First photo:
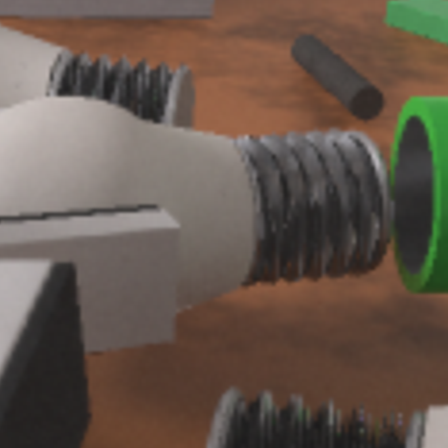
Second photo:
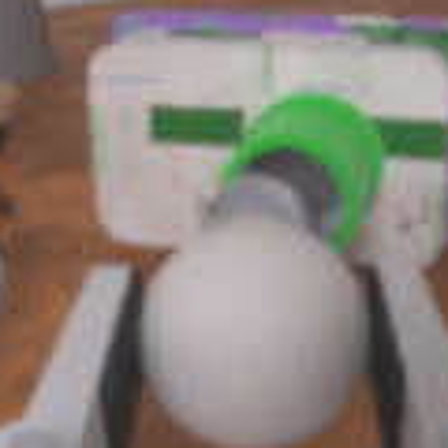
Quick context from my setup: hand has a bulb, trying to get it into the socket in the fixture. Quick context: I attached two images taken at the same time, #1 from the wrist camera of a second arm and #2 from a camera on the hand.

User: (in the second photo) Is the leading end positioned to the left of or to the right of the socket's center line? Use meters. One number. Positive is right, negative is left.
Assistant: -0.0054
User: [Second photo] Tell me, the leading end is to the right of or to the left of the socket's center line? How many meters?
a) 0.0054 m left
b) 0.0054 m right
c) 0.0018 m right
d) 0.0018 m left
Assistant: a
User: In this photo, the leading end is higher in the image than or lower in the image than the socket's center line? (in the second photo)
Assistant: Lower
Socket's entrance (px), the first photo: (413, 195)
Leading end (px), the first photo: (361, 201)
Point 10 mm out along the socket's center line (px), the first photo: (356, 194)
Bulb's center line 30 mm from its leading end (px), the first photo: (201, 215)
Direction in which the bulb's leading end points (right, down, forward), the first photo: [0.87, -0.07, 0.48]
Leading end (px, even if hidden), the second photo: (257, 225)
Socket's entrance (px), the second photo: (287, 202)
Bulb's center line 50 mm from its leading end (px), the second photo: (255, 328)
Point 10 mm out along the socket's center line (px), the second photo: (277, 218)
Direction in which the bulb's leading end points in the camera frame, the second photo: [0.00, -0.37, 0.93]
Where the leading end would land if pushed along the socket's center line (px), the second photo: (265, 213)
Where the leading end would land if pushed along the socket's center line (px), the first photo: (404, 201)
